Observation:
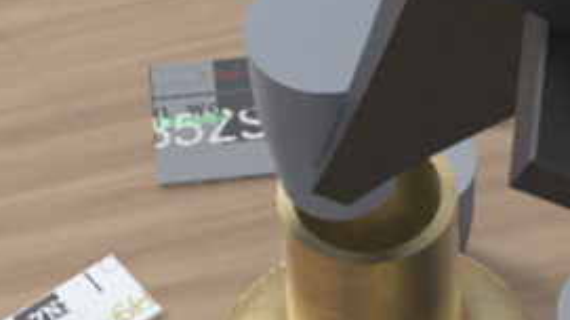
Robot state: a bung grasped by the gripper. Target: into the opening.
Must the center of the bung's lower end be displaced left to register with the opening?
No
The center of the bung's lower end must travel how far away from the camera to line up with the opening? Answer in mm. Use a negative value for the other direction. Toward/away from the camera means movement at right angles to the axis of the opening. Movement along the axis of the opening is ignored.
2.3
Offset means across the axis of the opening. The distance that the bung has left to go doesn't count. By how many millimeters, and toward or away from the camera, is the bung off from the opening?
2.3 mm toward the camera.
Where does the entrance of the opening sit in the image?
(367, 192)
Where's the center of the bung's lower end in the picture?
(338, 172)
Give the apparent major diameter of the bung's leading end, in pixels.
118
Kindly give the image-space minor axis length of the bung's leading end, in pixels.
92
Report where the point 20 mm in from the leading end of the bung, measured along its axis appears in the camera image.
(332, 81)
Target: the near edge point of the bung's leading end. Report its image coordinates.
(341, 219)
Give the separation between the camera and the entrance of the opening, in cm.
44.1 cm
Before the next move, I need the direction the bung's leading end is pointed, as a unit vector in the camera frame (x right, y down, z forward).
[0.01, 0.53, 0.85]
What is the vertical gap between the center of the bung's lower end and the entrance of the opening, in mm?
7.8
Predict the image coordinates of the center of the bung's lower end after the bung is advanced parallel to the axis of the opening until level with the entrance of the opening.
(341, 206)
